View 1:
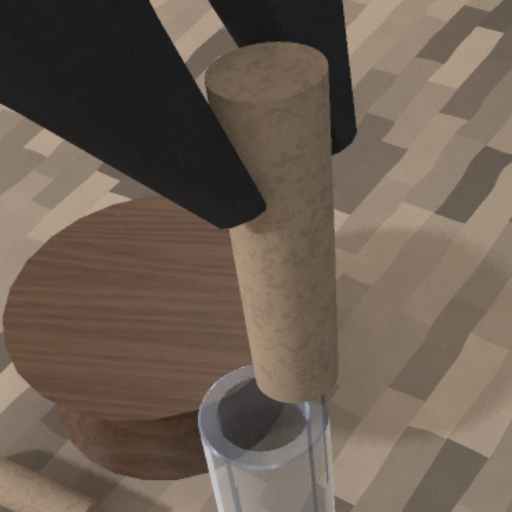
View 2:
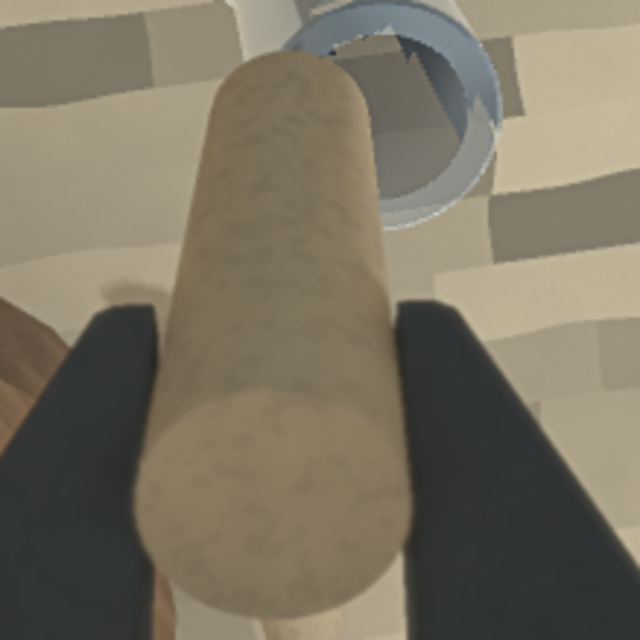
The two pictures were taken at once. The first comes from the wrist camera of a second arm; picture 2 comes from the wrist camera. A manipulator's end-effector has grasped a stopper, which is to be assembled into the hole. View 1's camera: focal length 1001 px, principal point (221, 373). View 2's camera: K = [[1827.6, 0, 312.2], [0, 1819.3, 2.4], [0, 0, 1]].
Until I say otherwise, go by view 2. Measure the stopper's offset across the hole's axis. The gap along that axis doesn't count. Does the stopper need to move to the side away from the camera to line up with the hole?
Yes

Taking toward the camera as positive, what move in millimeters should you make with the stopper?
-2 mm

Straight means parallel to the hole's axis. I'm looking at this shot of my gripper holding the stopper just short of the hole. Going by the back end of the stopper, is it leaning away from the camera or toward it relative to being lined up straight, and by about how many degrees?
Away from the camera, 4°

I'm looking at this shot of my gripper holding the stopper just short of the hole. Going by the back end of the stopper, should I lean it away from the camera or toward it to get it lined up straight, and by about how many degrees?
Toward the camera, 4°

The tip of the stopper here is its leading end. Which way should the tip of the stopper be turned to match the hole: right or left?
Left

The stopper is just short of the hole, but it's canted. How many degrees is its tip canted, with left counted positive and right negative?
-7°
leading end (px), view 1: (296, 373)
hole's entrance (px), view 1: (262, 412)
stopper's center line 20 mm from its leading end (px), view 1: (284, 252)
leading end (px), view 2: (289, 124)
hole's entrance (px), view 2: (381, 118)
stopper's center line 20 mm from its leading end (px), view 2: (283, 265)
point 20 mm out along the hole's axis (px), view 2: (424, 224)
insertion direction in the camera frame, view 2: [-0.09, -0.26, 0.96]
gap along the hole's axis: 2 mm
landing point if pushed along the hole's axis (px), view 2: (287, 115)
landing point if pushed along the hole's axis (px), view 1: (297, 382)
